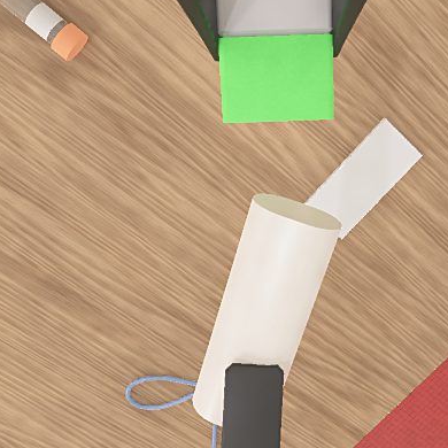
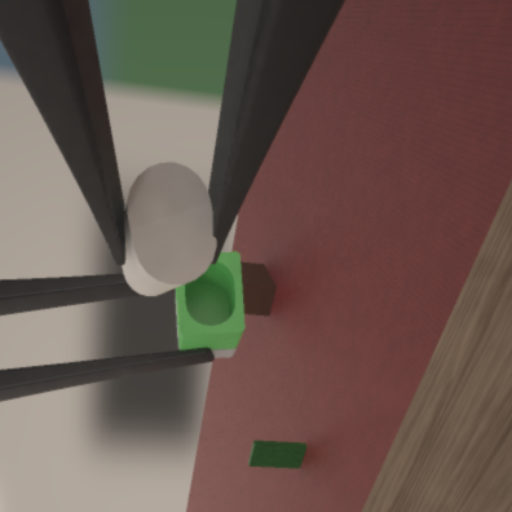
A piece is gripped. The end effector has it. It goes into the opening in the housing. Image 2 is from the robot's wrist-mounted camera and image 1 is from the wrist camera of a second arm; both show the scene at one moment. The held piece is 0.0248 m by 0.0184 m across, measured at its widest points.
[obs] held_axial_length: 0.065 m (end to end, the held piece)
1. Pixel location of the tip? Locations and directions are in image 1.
(297, 210)

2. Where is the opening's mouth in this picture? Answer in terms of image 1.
(278, 120)

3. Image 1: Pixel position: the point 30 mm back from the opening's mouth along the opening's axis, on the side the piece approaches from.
(282, 219)

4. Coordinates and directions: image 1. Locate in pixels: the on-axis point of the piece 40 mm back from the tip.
(255, 337)

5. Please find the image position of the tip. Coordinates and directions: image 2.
(148, 257)

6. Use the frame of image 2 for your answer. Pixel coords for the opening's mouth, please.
(210, 292)

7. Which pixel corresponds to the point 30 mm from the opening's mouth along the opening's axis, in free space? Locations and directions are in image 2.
(216, 256)

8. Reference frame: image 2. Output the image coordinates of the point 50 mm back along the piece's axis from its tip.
(164, 235)

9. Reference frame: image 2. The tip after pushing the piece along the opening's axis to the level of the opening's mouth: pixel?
(151, 285)

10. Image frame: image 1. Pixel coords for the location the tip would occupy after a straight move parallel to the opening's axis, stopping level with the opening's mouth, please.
(294, 120)

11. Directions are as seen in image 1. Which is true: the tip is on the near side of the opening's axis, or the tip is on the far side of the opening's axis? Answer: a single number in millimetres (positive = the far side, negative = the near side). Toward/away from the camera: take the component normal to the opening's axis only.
-22

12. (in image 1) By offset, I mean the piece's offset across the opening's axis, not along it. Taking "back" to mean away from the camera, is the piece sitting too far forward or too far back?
too far forward

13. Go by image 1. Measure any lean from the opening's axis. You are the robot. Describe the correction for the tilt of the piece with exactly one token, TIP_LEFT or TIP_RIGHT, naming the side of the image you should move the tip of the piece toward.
TIP_LEFT

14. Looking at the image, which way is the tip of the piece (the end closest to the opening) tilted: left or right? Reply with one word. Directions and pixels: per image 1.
right

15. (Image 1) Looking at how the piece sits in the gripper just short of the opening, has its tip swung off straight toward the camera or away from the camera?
Its tip has swung 6° toward the camera.

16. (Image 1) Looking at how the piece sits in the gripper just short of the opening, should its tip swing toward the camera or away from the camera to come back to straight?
Its tip should swing 6° away from the camera.

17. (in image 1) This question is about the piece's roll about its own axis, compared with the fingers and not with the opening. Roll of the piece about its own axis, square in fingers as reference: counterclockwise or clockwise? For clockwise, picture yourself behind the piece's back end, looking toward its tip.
counterclockwise

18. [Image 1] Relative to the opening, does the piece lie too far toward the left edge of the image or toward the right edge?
It lies too far toward the right edge.

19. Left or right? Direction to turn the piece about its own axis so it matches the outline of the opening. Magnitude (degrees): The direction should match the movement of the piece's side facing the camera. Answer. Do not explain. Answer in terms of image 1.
right, 10 degrees

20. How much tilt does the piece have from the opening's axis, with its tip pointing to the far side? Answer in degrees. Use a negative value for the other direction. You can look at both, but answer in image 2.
19

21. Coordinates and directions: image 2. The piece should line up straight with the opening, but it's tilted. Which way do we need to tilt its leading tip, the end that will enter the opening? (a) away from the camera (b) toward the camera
b
